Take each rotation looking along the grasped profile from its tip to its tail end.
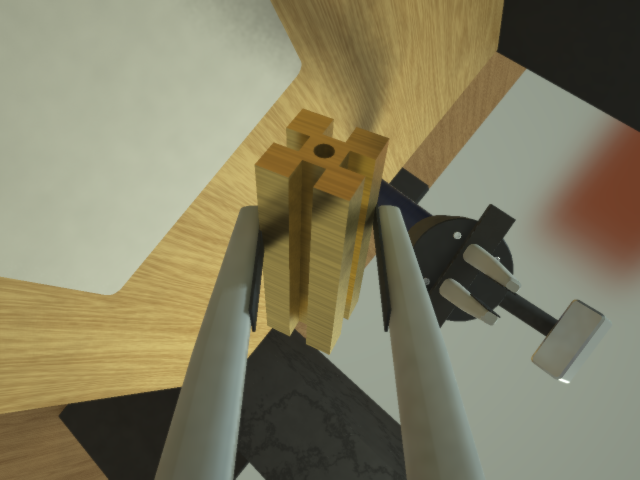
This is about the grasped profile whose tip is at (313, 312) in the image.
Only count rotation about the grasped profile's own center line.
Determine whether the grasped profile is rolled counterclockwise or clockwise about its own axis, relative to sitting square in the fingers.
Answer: counterclockwise

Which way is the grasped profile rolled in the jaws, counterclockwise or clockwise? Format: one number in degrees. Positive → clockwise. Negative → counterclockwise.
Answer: -26
